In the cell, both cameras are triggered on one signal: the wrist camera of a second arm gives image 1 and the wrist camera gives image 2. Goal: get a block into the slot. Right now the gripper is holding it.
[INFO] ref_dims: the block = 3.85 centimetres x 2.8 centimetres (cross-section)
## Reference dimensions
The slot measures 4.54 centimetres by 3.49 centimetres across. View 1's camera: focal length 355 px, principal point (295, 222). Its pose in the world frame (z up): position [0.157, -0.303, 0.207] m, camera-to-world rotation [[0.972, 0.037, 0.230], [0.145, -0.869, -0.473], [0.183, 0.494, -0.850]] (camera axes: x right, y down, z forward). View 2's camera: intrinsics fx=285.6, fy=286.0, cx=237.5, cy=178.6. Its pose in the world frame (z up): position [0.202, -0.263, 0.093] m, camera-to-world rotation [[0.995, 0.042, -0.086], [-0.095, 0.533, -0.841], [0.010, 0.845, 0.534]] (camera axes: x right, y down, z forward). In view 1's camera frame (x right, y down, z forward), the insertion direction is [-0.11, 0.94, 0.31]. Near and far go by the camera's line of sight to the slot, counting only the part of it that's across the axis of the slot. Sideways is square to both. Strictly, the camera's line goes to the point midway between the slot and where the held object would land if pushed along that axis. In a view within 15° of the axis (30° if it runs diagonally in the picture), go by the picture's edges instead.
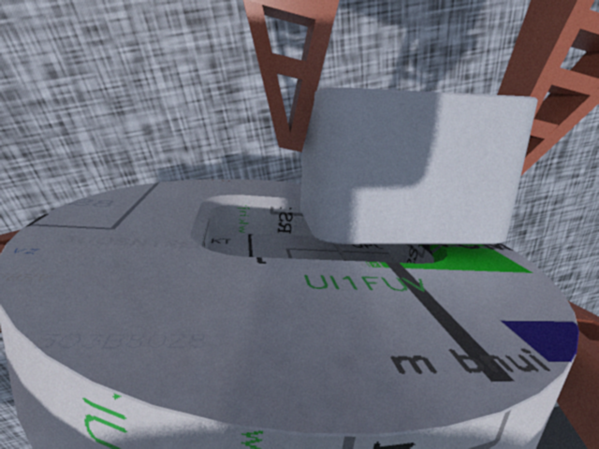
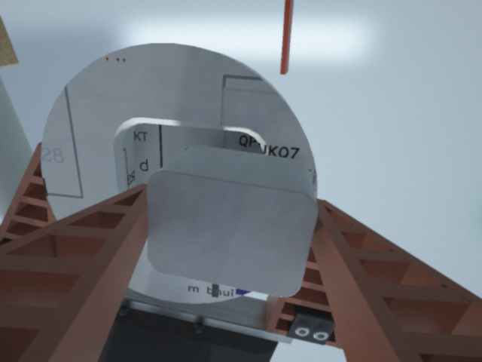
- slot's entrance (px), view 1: (313, 222)
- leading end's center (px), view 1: (392, 222)
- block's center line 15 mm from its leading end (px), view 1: (400, 153)
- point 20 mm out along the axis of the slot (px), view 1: (326, 128)
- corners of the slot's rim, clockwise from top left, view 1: (212, 195), (382, 206), (453, 260), (196, 249)
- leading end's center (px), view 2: (241, 194)
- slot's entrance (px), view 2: (190, 181)
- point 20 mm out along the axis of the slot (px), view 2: (170, 211)
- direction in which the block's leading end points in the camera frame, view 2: [0.16, -0.33, 0.93]
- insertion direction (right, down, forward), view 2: [0.10, -0.37, 0.92]
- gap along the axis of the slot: 0.0017 m
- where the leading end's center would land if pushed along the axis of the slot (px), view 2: (242, 192)
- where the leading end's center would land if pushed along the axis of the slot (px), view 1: (390, 229)
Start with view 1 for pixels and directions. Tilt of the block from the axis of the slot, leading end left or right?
right
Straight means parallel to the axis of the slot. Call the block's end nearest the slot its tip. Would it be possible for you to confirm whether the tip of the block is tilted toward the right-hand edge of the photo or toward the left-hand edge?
It is tilted toward the right-hand edge.
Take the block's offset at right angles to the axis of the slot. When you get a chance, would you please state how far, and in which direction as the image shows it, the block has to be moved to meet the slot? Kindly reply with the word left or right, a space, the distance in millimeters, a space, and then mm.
left 16.7 mm
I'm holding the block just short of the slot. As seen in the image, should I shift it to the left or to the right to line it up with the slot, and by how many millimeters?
To the left, 16.7 mm
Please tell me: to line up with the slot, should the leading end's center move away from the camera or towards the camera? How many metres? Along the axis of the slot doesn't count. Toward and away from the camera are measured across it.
0.0042 m towards
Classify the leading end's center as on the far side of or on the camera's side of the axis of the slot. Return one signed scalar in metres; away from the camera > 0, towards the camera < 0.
0.0042
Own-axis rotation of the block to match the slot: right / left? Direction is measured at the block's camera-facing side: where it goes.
right
